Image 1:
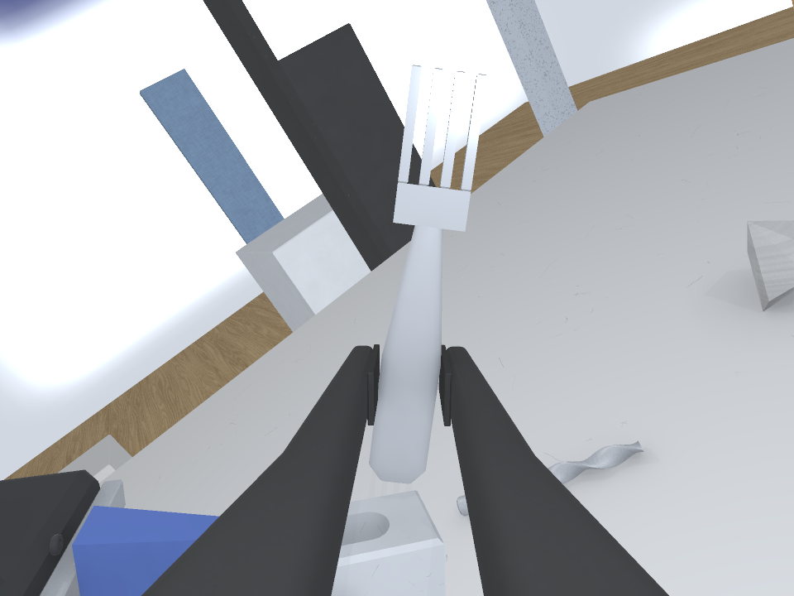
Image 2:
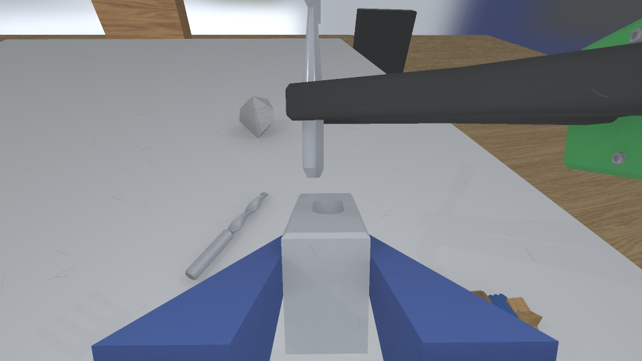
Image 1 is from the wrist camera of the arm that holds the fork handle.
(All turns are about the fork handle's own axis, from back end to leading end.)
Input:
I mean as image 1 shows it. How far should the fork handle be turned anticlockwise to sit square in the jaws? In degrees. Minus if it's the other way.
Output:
-1.3

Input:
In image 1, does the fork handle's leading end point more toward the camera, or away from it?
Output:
away
